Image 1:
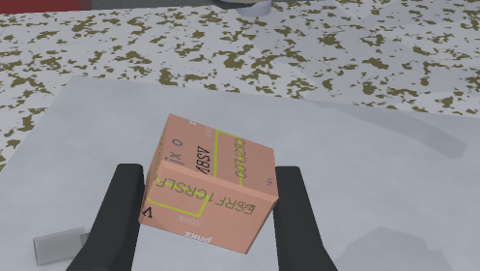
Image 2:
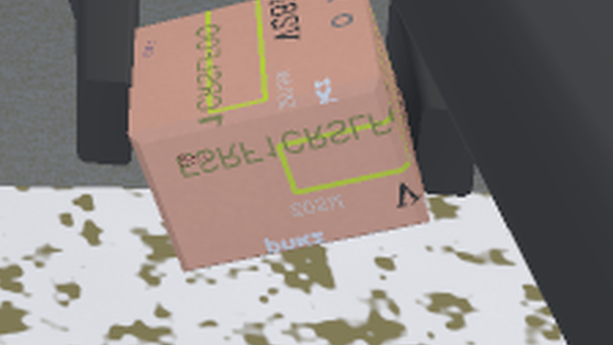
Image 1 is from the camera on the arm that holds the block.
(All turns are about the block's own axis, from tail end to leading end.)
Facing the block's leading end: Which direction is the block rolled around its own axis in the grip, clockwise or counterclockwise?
counterclockwise
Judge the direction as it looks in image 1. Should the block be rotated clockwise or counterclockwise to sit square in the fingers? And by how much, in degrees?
counterclockwise, 21°
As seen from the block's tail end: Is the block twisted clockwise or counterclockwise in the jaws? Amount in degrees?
clockwise, 21°
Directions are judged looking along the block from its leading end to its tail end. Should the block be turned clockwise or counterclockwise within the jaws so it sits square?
clockwise
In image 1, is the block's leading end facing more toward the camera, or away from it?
away
